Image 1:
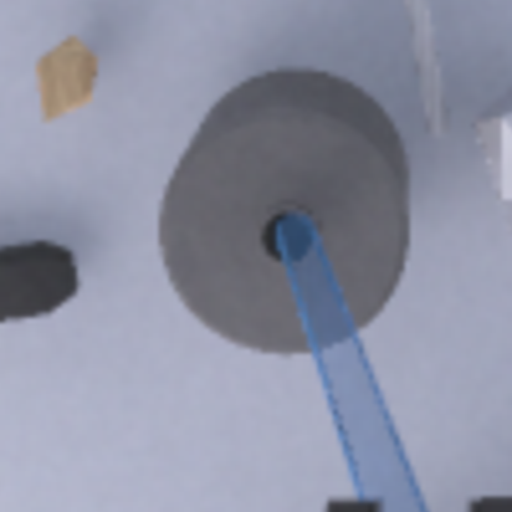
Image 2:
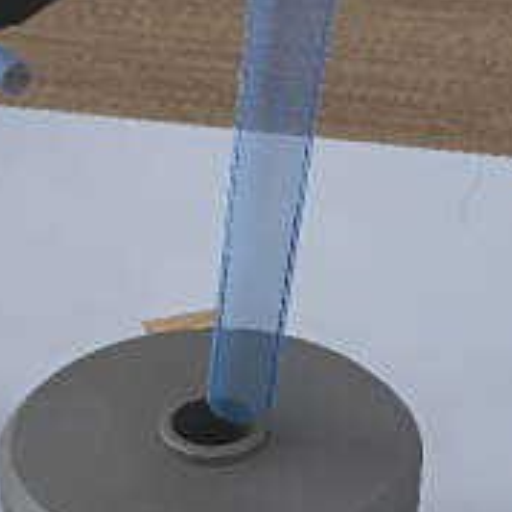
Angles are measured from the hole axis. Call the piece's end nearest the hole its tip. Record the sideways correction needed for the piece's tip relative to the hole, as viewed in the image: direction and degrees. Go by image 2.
Right, 6°
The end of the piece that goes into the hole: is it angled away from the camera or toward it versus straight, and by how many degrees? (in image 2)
Away from the camera, 11°
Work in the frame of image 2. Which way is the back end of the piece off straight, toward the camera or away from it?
Toward the camera, by 11°.
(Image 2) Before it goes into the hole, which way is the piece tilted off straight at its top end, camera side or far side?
Camera side
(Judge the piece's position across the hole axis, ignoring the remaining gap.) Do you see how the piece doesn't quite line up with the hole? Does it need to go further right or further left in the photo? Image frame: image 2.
It needs to go further left.
